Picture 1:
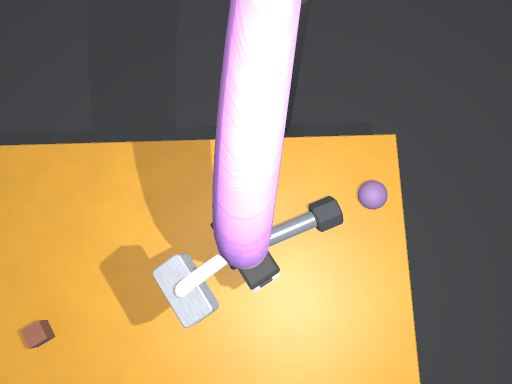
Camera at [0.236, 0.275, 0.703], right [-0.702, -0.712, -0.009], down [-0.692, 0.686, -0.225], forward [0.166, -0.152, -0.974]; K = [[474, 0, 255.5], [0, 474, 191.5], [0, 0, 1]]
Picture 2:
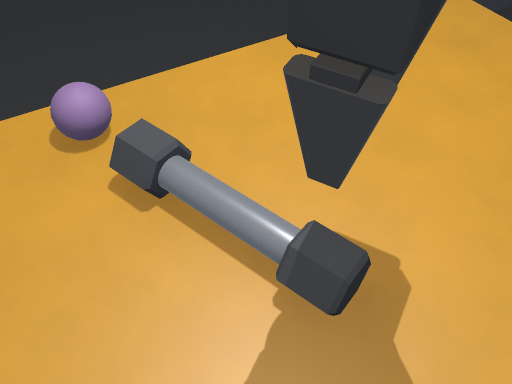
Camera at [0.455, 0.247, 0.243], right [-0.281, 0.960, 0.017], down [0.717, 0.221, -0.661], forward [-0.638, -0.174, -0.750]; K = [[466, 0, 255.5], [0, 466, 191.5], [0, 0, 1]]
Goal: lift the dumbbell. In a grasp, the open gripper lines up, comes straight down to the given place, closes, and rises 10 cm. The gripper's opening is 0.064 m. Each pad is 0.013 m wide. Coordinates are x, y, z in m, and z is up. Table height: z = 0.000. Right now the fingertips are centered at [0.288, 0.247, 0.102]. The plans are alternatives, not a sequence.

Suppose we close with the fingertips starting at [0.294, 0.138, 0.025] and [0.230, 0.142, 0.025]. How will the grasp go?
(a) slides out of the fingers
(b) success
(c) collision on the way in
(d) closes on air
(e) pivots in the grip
a

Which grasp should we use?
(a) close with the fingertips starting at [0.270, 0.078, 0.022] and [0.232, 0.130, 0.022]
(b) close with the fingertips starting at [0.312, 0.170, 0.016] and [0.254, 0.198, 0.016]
(b)
